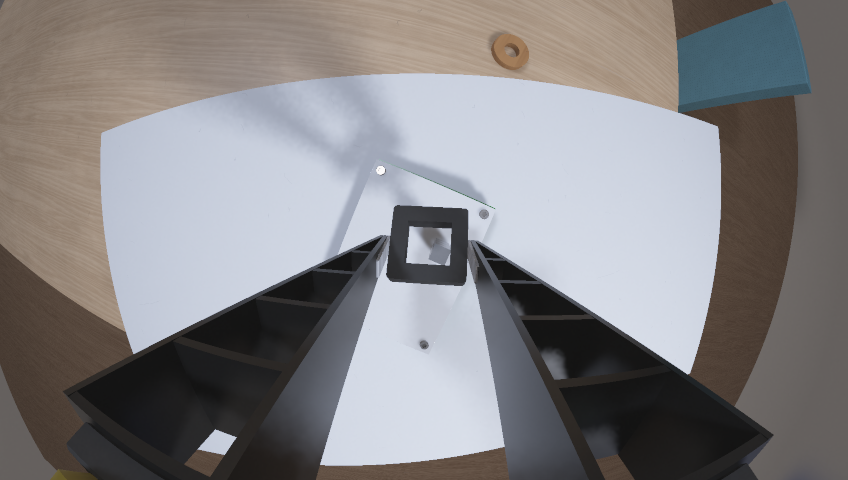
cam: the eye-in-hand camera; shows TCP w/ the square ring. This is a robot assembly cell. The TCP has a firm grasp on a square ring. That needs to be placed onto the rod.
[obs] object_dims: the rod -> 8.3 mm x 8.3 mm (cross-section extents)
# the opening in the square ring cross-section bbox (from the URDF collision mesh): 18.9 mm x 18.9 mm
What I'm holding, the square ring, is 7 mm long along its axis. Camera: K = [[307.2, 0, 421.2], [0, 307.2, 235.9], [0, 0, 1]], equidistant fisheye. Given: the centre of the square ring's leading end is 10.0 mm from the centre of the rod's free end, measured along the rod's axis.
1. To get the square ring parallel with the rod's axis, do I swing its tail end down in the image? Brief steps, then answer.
Leading end at (429, 247)
10 mm back along its center line: (428, 240)
If it were straight, that would be at (428, 250)
The difference has a component of 9.7 px up in the image
At about 2.43 px/mm, that's 9.7 / 2.43 = 4.0 mm
Its tail end leans asin(4.0 / 10) = 24° that way, so its leading end points down in the image
Final answer: yes
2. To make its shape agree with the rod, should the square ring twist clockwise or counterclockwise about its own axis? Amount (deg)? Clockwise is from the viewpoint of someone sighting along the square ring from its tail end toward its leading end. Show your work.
Across its leading end, its midline runs from (392, 245) to (466, 249)
Matched to the rod, that would run from (395, 233) to (463, 261)
So it's rolled about 20° counterclockwise
Final answer: clockwise, 20°
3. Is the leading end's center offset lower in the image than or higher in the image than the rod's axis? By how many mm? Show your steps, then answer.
Leading end at (429, 247), rod at (439, 254)
Gap along the axis ≈ 10.0 mm
Pushed straight on, it lands at (429, 245)
Its miss has a component of 9.5 px up in the image
Scale that way ≈ 2.09 px/mm
Offset = 9.5 / 2.09 = 4.5 mm
Final answer: higher, 4.5 mm
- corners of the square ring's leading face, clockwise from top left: (396, 211), (467, 215), (464, 286), (388, 281)
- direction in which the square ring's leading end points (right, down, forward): [0.05, 0.33, 0.94]
